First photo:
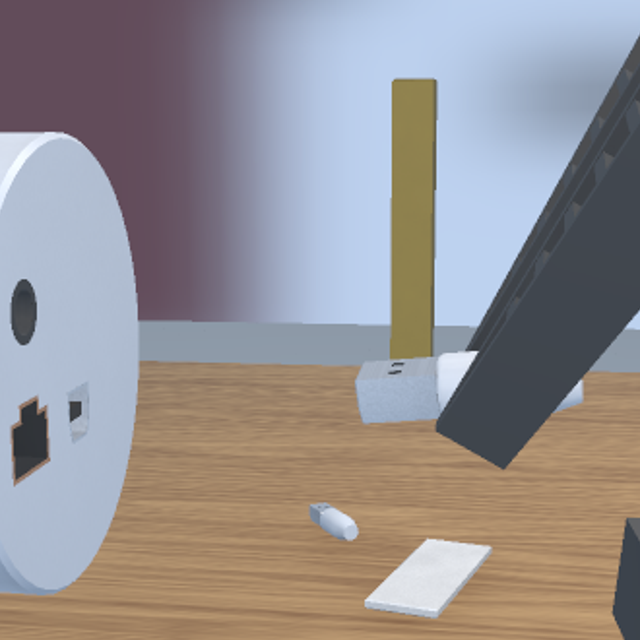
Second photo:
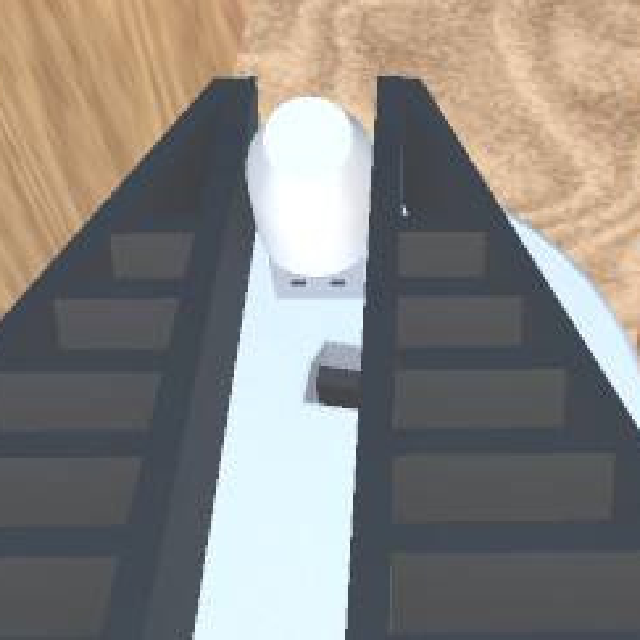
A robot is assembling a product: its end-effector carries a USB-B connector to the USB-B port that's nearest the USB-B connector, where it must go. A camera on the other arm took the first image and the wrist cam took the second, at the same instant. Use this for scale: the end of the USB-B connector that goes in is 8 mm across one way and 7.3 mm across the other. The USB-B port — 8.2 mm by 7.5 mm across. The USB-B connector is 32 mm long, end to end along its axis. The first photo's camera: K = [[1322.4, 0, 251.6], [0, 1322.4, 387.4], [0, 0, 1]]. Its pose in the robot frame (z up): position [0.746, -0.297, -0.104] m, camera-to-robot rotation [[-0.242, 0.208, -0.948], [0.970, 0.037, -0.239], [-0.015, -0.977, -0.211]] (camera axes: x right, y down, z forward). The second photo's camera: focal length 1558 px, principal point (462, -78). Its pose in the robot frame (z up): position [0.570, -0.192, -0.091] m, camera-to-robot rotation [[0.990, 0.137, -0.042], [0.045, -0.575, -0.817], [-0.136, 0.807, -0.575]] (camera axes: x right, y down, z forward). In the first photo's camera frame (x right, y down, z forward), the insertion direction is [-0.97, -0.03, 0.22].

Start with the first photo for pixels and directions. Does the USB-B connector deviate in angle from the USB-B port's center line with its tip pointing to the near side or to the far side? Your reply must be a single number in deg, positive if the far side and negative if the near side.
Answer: 3
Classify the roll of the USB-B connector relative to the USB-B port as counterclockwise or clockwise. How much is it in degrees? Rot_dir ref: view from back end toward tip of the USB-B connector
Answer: 9 degrees counterclockwise
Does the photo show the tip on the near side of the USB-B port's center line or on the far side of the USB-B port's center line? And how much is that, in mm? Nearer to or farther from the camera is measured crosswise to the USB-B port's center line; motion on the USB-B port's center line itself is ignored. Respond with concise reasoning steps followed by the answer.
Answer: The first photo: tip at (361, 394), USB-B port at (78, 413)
The second photo: tip at (321, 260), USB-B port at (343, 375)
Let g be the gap along the axis, d the offset away from the first photo's camera, and s the offset downward in the first photo
s ≈ -4.5 mm
In the first photo it looks 41.8 mm out along the axis: 0.94 g + 0.35 d = 41.8
In the second photo it looks -1.0 mm across the axis (right is positive): -0.87 d + 0.49 s = -1.0
Solving: g = 45.0 mm, d = -1.4 mm
Answer: 1.4 mm to the near side
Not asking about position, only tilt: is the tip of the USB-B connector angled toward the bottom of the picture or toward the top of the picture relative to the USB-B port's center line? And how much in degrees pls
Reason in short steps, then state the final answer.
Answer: Tip at (361, 394)
10 mm back along its center line: (428, 389)
If it were straight, that would be at (429, 396)
The difference has a component of 6.8 px toward the top of the picture
At about 6.78 px/mm, that's 6.8 / 6.78 = 1.0 mm
Its back end leans asin(1.0 / 10) = 6° that way, so its tip points toward the bottom of the picture
Answer: 6 degrees down
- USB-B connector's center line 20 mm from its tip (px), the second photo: (313, 190)
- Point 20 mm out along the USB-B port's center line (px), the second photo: (337, 312)
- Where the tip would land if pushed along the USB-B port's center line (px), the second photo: (339, 415)
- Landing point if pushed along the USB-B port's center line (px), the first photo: (76, 384)
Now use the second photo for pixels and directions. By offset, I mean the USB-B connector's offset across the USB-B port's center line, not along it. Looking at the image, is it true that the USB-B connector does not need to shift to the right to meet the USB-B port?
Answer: No
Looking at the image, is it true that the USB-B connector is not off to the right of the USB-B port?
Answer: Yes
